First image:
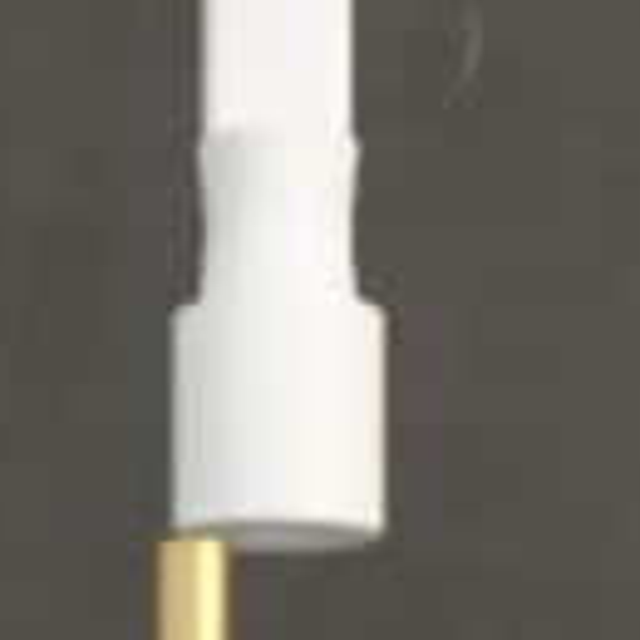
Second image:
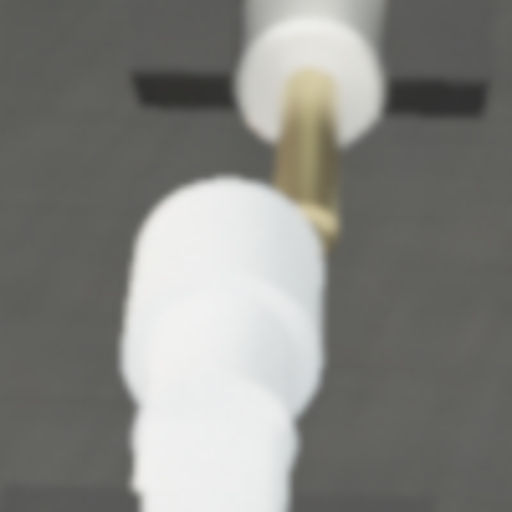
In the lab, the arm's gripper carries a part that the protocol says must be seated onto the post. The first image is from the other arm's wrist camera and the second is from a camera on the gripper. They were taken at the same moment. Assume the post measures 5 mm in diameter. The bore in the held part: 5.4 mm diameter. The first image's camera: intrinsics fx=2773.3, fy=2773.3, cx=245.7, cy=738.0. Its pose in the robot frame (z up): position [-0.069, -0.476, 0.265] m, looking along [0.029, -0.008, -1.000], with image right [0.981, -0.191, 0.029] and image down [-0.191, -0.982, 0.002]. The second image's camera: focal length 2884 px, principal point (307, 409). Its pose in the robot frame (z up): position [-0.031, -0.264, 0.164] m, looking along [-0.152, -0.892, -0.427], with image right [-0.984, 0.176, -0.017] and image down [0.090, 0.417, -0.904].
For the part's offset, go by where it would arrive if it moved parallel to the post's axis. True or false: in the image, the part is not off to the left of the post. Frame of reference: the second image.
False

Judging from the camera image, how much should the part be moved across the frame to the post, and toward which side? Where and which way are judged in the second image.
5.5 mm toward the right

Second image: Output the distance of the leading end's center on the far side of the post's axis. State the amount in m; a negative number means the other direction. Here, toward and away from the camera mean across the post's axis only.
+0.0022

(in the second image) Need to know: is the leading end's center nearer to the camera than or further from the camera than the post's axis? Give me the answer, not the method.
Further

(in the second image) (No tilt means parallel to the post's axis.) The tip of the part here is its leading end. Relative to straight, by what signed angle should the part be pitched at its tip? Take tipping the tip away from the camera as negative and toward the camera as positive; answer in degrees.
+3°

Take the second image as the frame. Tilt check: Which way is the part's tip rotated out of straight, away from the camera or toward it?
The tip is rotated 3° away from the camera.
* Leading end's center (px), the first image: (278, 536)
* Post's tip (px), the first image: (193, 537)
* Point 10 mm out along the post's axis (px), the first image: (194, 389)
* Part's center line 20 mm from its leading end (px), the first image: (277, 242)
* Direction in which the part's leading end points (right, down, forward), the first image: [0.00, 1.00, -0.08]
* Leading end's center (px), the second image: (230, 263)
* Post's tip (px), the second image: (304, 239)
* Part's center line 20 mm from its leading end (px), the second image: (218, 394)
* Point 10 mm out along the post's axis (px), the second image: (301, 307)
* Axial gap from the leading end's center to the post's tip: 0.0004 m
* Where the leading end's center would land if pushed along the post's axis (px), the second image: (230, 260)
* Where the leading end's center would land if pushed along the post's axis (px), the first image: (278, 543)

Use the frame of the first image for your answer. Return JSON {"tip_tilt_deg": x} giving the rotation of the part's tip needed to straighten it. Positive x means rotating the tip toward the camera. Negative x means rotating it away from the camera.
{"tip_tilt_deg": 3}

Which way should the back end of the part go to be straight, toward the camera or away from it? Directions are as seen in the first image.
Away from the camera, by 3°.

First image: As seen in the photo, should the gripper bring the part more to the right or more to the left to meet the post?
It should bring it more to the left.

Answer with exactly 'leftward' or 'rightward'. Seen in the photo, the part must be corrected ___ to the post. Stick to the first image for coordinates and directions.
leftward
